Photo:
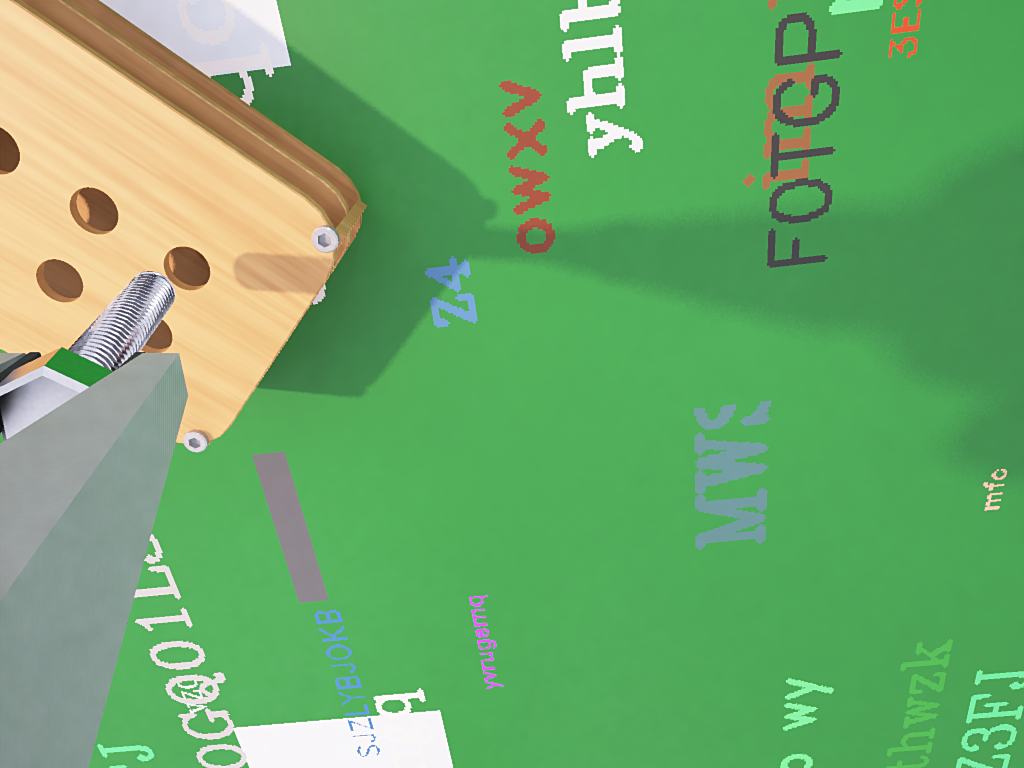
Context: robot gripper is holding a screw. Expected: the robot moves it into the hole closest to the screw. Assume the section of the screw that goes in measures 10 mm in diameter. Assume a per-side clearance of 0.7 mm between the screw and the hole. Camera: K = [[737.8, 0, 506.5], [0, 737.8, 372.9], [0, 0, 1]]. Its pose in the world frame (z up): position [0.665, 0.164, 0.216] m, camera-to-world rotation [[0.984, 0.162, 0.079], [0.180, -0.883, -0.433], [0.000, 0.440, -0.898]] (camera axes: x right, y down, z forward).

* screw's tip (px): (153, 290)
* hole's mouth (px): (187, 268)
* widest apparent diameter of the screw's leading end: 46 px
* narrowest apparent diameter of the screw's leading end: 38 px
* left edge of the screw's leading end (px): (131, 292)
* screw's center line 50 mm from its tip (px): (72, 392)
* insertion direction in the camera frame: [0.00, -0.44, 0.90]
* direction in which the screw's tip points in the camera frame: [-0.15, -0.44, 0.88]
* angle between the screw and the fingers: 9 deg
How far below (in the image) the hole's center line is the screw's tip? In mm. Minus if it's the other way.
0
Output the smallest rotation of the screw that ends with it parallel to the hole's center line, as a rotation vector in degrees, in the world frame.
[1, -9, 0]
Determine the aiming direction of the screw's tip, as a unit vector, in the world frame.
[-0.15, -0.02, -0.99]
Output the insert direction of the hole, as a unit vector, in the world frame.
[0.00, 0.00, -1.00]
